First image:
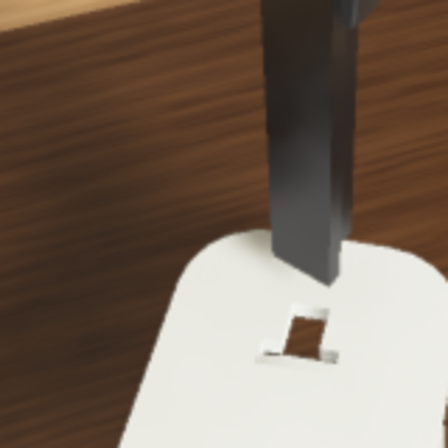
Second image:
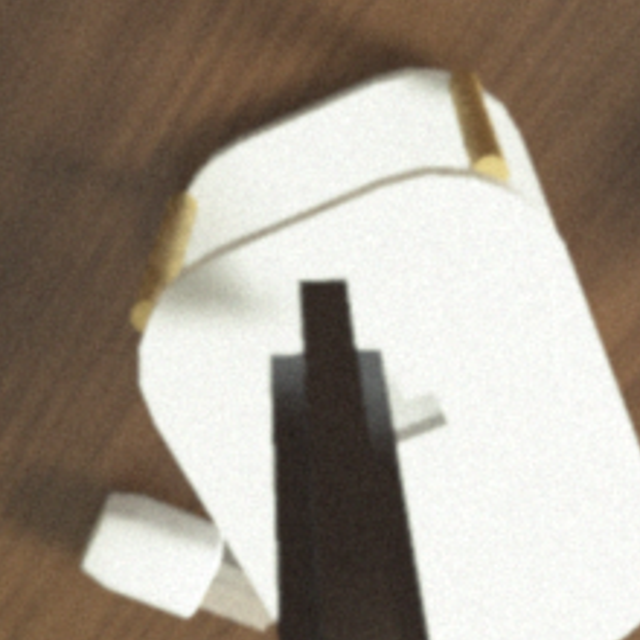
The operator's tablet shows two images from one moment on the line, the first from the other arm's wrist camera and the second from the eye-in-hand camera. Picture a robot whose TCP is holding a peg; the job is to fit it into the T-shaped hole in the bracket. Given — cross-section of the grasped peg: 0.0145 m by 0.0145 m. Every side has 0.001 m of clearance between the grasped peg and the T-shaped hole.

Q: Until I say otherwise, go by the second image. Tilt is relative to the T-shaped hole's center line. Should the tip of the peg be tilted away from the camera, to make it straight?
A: Yes

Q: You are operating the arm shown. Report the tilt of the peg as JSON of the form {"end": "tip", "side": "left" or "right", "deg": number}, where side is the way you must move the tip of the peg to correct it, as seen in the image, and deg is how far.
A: {"end": "tip", "side": "right", "deg": 3}

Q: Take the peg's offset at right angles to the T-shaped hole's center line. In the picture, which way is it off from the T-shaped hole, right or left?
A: left

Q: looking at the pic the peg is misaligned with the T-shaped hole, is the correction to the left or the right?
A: to the right

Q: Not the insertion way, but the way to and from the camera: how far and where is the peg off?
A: 15.2 mm too close to the camera

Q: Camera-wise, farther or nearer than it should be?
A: Nearer

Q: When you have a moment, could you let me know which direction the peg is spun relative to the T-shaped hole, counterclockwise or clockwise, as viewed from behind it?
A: Clockwise
